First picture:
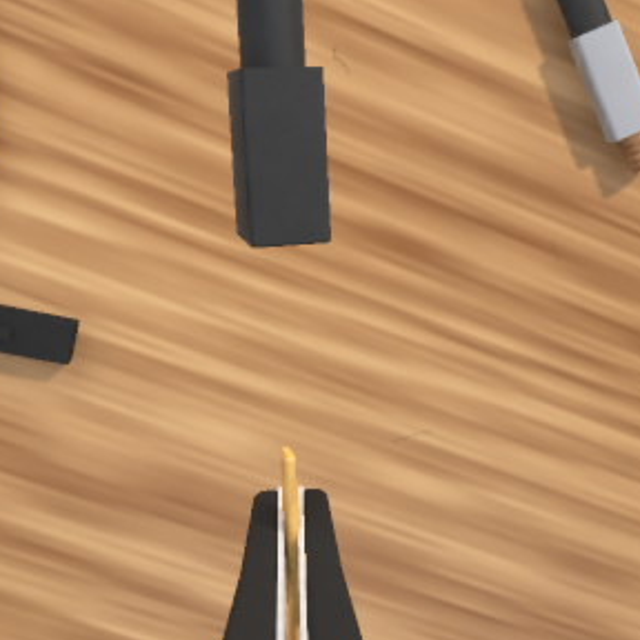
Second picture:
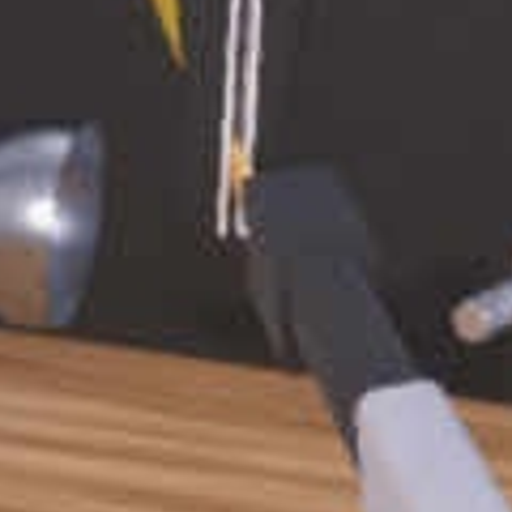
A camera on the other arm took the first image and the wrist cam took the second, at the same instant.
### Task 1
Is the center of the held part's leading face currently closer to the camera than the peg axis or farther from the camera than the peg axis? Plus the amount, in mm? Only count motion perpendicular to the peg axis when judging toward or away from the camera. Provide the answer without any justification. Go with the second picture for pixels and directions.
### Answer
Closer, 7 mm
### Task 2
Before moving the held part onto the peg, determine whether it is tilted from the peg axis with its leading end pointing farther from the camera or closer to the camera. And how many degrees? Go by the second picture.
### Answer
Farther, 1°
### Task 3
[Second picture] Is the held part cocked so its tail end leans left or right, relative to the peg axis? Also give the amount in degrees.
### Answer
Right, 1°
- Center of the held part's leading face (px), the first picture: (282, 239)
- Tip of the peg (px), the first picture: (287, 452)
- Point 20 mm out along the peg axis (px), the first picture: (280, 303)
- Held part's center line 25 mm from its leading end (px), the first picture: (270, 28)
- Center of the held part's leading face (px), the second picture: (291, 229)
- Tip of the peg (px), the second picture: (249, 194)
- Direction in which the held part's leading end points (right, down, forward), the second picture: [-0.38, -0.30, 0.88]
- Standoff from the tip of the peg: 29 mm
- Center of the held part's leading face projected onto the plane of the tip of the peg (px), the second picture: (248, 134)
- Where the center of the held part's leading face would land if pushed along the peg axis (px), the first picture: (293, 470)
